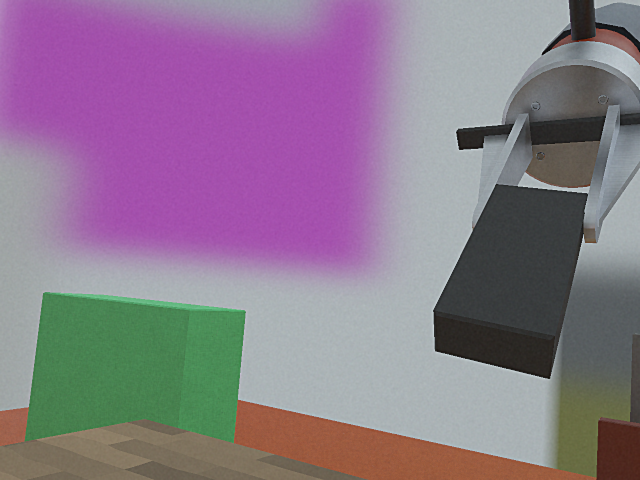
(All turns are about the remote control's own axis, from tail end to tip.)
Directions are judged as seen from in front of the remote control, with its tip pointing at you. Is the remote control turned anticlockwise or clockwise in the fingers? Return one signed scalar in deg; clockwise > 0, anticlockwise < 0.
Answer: +8.8

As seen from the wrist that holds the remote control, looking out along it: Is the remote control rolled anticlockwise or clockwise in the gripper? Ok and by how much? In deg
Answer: 8.8° anticlockwise

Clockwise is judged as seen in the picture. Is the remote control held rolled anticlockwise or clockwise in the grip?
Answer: clockwise

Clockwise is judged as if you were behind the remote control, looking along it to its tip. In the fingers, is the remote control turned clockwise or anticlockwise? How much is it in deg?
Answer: 8.8° anticlockwise
